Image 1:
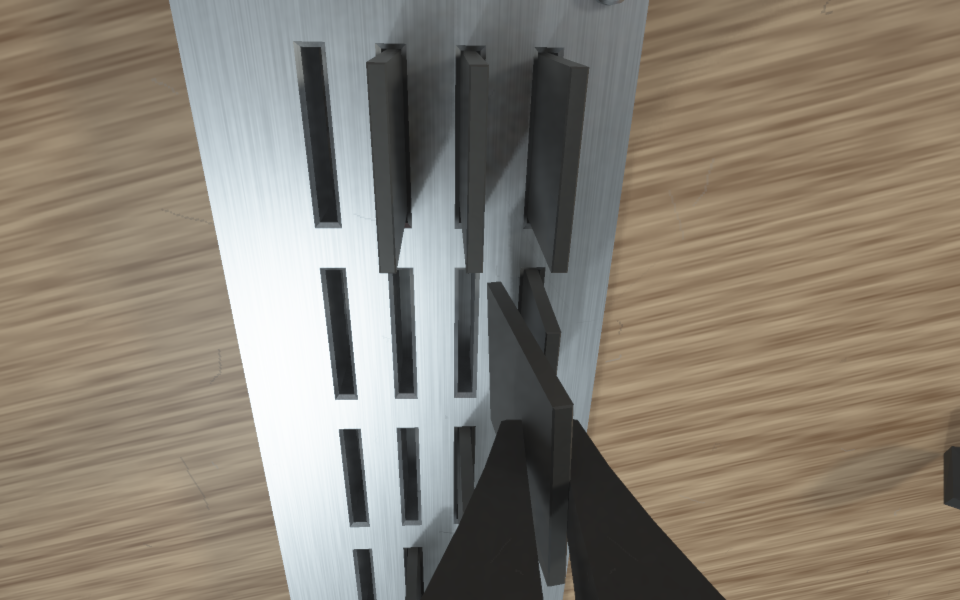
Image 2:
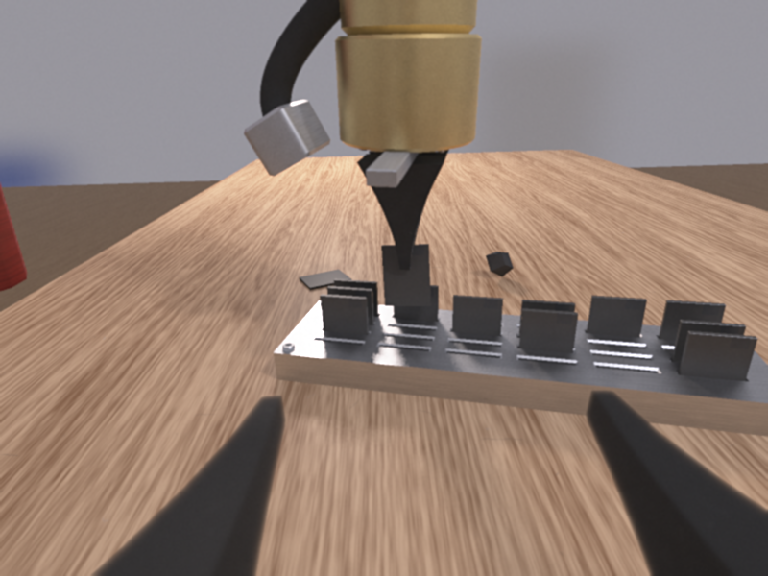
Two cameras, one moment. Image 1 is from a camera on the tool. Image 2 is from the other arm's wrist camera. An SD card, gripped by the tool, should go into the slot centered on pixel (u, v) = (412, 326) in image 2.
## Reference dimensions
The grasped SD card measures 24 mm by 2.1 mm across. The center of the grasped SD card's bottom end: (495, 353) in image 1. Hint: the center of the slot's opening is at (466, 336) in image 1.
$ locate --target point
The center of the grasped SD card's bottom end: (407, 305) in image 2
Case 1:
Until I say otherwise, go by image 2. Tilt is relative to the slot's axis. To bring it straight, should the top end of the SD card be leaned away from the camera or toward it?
Lean it 7.5 degrees toward the camera.

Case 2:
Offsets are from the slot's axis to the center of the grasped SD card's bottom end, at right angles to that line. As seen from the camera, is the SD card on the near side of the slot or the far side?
far

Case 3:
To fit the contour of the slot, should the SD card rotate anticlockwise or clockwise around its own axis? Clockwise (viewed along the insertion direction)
clockwise

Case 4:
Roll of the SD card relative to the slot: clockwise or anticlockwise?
anticlockwise
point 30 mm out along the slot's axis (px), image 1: (475, 461)
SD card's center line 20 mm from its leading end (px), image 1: (529, 432)
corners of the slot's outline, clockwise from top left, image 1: (458, 271), (475, 271), (472, 394), (457, 394)
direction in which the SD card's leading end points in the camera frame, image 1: [-0.18, -0.40, 0.90]
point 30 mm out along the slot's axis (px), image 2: (411, 272)
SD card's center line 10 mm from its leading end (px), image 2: (407, 287)
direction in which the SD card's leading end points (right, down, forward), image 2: [0.06, 0.97, 0.25]
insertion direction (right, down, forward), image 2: [0.03, 0.93, 0.38]
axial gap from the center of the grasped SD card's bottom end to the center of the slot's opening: 9.9 mm
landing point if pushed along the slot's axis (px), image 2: (408, 323)
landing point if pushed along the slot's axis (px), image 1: (490, 322)

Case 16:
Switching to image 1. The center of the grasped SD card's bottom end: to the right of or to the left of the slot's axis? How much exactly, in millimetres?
4.4 mm right

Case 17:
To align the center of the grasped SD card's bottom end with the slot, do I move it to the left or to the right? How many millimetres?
4.4 mm left
